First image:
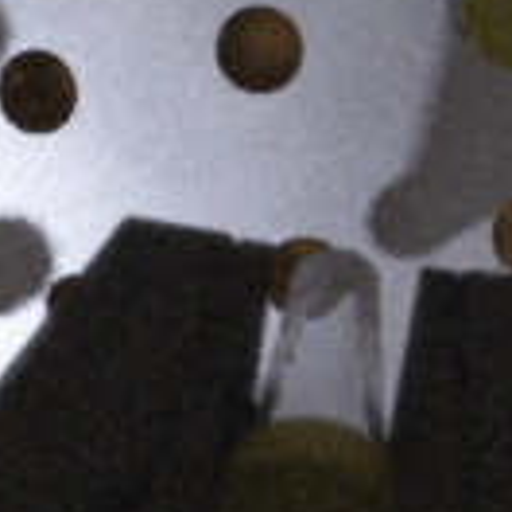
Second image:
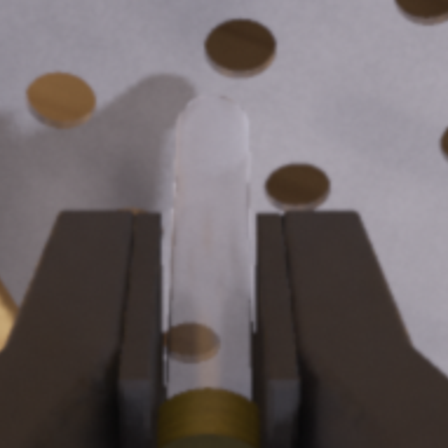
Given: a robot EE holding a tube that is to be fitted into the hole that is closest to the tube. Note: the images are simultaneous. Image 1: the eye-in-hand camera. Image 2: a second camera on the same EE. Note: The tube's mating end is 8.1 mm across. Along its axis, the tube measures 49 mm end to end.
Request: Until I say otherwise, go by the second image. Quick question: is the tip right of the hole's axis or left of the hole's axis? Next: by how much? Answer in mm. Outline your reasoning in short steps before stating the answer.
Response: Tip at [212, 120], hole at [240, 49]
Gap along the axis ≈ 10.7 mm
Pushed straight in, it lands at [212, 65]
Its miss has a component of 27.7 px left
Scale that way ≈ 8.39 px/mm
Offset = 27.7 / 8.39 = 3.3 mm
Answer: Left, 3.3 mm
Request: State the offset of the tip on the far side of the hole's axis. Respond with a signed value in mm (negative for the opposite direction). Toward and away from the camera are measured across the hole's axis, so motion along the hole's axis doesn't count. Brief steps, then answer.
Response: The second image: tip at [212, 120], hole at [240, 49]
The first image: tip at [336, 288], hole at [305, 279]
Let g be the gap along the axis, d the offset away from the second image's camera, and s the offset to the right in the second image
s ≈ -3.3 mm
In the second image it looks 8.0 mm out along the axis: 0.57 g + 0.82 d + 0.02 s = 8.0
In the first image it looks 0.1 mm out along the axis: 0.26 g - 0.96 d + 0.13 s = 0.1
Solving: g = 10.8 mm, d = 2.4 mm
Answer: 2.4
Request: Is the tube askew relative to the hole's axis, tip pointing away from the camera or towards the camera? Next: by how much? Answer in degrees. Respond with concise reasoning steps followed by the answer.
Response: Tip at [212, 120]
30 mm back along its center line: [210, 312]
If it were straight, that would be at [212, 312]
The difference has a component of 0.1 px towards the camera
At about 7.21 px/mm, that's 0.1 / 7.21 = 0.0 mm
Its rear end leans asin(0.0 / 30) = 0° that way
Answer: 0 deg
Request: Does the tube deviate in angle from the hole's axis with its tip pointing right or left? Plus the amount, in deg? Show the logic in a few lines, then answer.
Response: Tip at [212, 120]
30 mm back along its center line: [210, 312]
If it were straight, that would be at [212, 312]
The difference has a component of 2.4 px left
At about 10.38 px/mm, that's 2.4 / 10.38 = 0.2 mm
Its rear end leans asin(0.2 / 30) = 0° that way
Answer: 0 deg
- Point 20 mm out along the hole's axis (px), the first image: [288, 339]
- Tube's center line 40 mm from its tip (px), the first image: [312, 472]
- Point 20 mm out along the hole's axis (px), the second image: [243, 156]
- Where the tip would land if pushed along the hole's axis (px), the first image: [341, 260]
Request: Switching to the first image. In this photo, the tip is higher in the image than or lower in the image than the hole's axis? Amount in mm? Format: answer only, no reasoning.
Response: Higher, 1.9 mm
